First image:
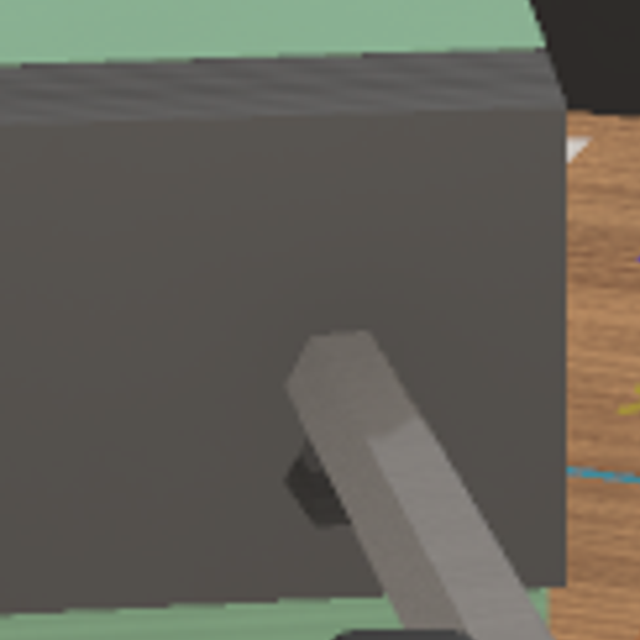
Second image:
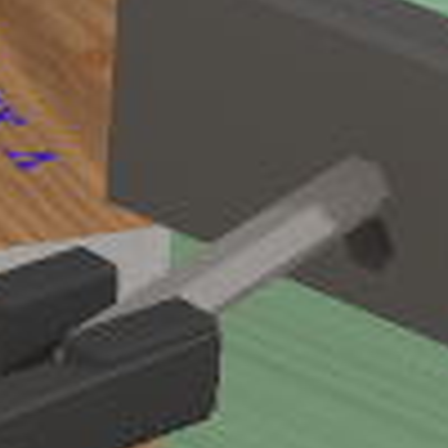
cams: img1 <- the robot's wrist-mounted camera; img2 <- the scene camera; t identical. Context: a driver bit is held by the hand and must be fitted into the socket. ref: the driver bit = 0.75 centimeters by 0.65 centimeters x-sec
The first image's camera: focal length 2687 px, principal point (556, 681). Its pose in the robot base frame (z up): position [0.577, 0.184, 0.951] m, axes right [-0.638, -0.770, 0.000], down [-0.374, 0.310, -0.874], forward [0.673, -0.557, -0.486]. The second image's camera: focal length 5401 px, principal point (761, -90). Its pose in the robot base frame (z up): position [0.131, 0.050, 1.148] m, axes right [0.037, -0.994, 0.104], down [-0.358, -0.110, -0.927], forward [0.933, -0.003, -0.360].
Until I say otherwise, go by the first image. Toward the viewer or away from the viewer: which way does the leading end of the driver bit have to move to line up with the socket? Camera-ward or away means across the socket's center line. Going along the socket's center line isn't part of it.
away
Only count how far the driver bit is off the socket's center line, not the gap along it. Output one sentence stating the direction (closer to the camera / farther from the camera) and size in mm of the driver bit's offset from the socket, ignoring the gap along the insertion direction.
The driver bit is 8.1 mm closer to the camera.
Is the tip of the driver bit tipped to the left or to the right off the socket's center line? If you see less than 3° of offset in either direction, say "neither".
left
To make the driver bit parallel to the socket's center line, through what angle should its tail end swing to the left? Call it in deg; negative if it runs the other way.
9.2
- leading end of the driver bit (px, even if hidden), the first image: (340, 377)
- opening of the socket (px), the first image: (342, 478)
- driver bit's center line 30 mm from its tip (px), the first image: (446, 575)
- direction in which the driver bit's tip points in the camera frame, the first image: [-0.27, -0.46, 0.84]
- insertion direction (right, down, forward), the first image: [-0.11, -0.48, 0.87]
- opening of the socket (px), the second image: (368, 242)
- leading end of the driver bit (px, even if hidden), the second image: (364, 184)
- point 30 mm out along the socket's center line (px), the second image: (202, 317)
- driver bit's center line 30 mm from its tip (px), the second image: (230, 269)
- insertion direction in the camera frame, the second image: [0.58, -0.24, 0.78]
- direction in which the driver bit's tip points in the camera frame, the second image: [0.44, -0.28, 0.85]
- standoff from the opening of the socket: 1.9 mm
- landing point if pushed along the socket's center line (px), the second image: (374, 180)
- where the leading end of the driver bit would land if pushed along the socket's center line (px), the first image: (339, 366)
